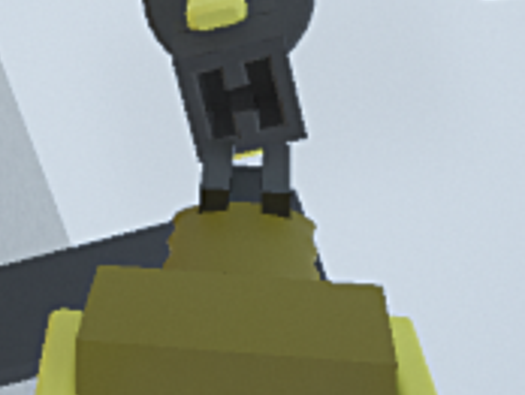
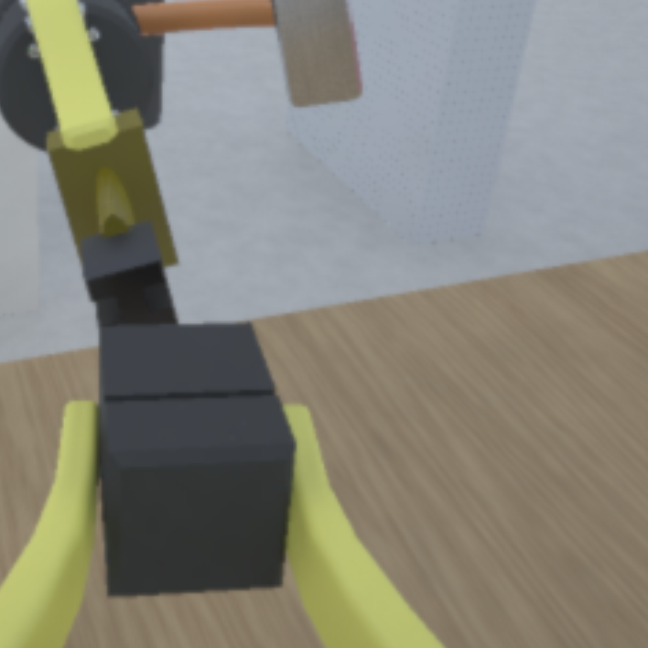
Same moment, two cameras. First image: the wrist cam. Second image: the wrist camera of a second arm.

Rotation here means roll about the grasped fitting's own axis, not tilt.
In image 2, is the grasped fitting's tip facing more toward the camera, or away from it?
Toward
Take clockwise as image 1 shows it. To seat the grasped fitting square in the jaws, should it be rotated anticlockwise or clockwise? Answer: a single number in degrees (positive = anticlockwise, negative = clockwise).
0
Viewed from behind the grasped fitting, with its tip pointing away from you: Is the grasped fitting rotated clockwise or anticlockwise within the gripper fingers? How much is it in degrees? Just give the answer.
0°
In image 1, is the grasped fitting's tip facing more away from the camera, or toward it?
Away
